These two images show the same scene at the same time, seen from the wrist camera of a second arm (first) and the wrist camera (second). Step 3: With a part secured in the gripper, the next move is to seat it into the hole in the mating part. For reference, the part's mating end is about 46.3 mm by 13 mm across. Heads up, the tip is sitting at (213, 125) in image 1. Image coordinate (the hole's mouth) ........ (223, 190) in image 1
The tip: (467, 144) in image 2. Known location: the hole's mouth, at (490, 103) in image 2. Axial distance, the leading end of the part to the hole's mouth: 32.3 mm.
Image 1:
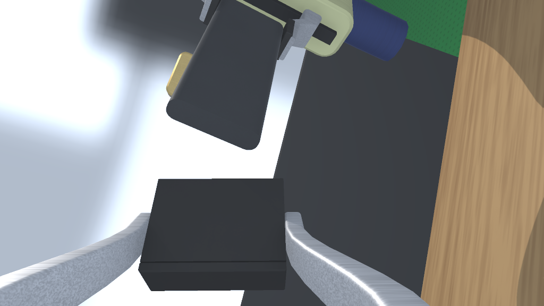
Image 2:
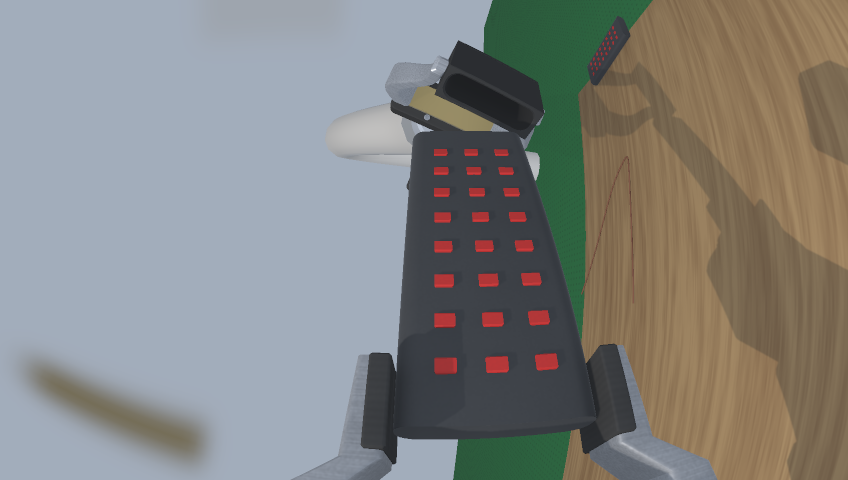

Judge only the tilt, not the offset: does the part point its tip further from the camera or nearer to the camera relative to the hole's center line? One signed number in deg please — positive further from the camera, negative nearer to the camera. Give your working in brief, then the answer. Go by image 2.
If it were straight, the part would be seen about 34° from end-on
It's seen about 32° from end-on
Its tail end leans 34 - 32 = 2° nearer to the camera, so its tip points further from the camera
Answer: 2
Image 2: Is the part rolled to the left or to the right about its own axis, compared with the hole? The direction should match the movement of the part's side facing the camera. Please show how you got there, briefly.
Across its tip, its midline runs from (412, 144) to (520, 144)
Matched to the hole, that would run from (416, 124) to (512, 163)
So it's rolled about 25° to the left
Answer: Left
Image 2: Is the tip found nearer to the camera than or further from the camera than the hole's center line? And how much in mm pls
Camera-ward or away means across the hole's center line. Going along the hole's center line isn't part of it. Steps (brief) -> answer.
Image 2: tip at (467, 144), hole at (490, 103)
Image 1: tip at (213, 125), hole at (223, 190)
Let g be the gap along the axis, d the offset away from image 2's camera, and s the offset to the right in image 2
s ≈ -8.4 mm
In image 2 it looks 18.1 mm out along the axis: 0.45 g + 0.89 d + 0.04 s = 18.1
In image 1 it looks 30.1 mm out along the axis: 0.82 g + 0.55 d - 0.14 s = 30.1
Solving: g = 32.4 mm, d = 4.4 mm
Answer: Further, 4.4 mm
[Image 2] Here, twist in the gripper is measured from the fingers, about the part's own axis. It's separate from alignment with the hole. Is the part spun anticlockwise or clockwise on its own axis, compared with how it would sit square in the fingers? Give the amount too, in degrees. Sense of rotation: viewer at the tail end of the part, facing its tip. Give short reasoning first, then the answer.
Across its tip, its midline runs from (412, 144) to (520, 144)
Square in the fingers, that would run from (412, 144) to (520, 144)
So it's rolled about 0°
Answer: 0°
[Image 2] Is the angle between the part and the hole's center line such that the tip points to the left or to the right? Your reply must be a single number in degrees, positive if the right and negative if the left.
-9
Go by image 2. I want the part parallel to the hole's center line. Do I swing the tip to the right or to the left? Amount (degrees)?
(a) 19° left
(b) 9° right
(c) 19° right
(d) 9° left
b
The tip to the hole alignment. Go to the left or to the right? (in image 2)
Right
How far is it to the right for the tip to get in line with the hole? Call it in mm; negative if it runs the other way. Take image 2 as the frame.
8.4
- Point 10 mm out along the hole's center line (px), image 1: (224, 172)
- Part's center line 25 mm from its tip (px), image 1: (224, 95)
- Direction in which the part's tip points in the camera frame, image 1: [-0.11, 0.69, -0.71]
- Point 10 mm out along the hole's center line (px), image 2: (489, 113)
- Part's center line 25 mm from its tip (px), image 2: (472, 179)
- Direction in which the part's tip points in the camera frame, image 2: [0.02, -0.73, 0.69]
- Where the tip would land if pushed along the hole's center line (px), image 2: (472, 109)
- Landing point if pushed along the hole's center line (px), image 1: (207, 181)
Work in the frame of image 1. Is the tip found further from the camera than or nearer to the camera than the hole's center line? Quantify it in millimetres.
Nearer, 6.0 mm
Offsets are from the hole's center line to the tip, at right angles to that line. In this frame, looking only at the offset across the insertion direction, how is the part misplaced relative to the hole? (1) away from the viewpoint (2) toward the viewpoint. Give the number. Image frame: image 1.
2
